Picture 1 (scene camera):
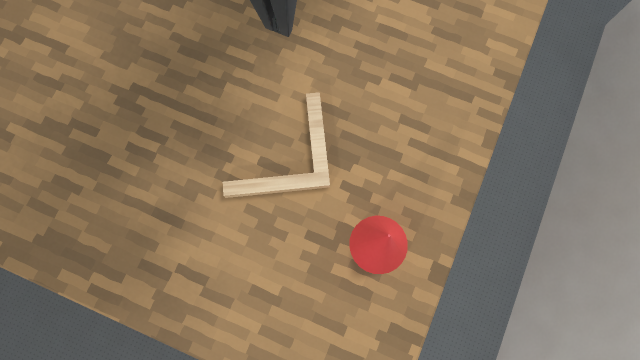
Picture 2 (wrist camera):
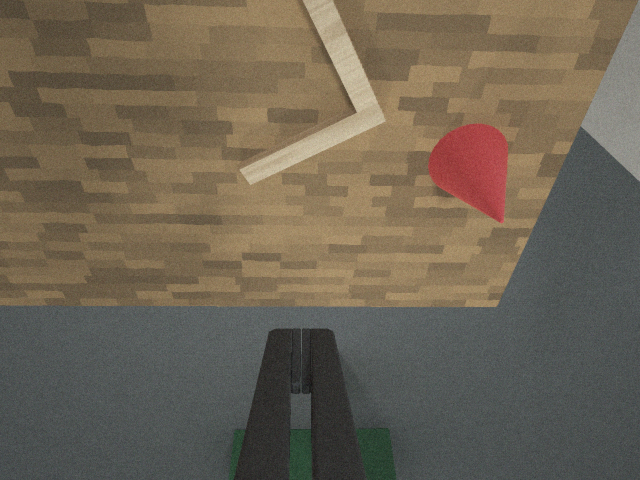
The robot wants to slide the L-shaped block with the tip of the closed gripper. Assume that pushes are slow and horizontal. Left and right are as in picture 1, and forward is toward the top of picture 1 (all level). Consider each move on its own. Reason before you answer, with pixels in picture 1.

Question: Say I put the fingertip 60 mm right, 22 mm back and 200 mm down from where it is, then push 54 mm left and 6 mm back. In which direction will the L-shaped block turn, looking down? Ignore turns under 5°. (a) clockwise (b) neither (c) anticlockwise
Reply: Center of mass: [294, 161]
Path: [354, 155] to [300, 160]
The line of the push goes through the center of mass.
That leaves almost no lever to turn it.
Answer: b

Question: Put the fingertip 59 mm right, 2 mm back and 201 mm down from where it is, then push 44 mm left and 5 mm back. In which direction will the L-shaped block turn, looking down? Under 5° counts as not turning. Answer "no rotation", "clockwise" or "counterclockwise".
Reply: Center of mass: [294, 161]
Path: [352, 137] to [309, 141]
Looking along the push, its line passes 19 mm right of the center of mass.
Pushing on the right turns it counterclockwise.
Answer: counterclockwise

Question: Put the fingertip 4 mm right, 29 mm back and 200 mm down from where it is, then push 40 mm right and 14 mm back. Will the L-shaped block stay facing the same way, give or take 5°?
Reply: Center of mass: [294, 161]
Path: [297, 162] to [338, 176]
The line of the push goes through the center of mass.
That leaves almost no lever to turn it.
Answer: Yes

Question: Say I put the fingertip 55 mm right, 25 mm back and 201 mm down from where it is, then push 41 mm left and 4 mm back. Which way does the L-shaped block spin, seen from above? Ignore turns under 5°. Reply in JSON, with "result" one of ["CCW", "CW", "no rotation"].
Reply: Center of mass: [294, 161]
Path: [348, 158] to [307, 162]
Looking along the push, its line passes 3 mm left of the center of mass.
That leaves almost no lever to turn it.
Answer: {"result": "no rotation"}

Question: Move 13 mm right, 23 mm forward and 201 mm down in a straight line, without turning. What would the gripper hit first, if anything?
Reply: Path of the gripper's tip: [278, 30] to [307, 113]
Height above the table: 206 mm to 5 mm
After 197 mm, a finger hits the L-shaped block at [309, 111].
Answer: The L-shaped block
